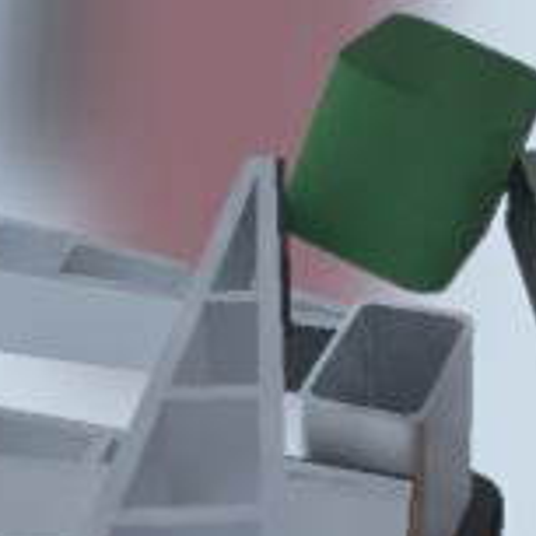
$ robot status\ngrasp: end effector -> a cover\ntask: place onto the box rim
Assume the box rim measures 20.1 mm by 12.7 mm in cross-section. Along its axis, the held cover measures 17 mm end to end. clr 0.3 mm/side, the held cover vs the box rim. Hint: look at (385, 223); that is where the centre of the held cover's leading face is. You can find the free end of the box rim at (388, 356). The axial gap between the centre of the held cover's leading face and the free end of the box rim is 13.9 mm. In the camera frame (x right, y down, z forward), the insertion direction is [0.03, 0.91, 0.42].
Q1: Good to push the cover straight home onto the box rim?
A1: Not yet. Tilt the cover's back end 21° left and 5° toward the camera, pivoting on its leading end. Shift the cover 2 mm toward the camera. Then slide it straight on.
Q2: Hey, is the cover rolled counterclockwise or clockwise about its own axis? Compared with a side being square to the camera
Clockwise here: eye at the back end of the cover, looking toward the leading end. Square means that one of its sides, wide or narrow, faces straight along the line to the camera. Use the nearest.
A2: clockwise
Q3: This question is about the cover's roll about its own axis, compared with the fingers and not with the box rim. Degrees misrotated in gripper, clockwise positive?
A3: +22°
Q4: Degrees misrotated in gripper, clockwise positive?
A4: +22°
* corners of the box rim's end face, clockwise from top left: (360, 294), (478, 314), (421, 426), (292, 401)
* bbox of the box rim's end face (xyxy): [292, 294, 478, 426]
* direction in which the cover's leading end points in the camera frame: [-0.33, 0.88, 0.34]
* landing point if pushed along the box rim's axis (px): (386, 345)
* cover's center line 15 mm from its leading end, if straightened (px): (384, 81)
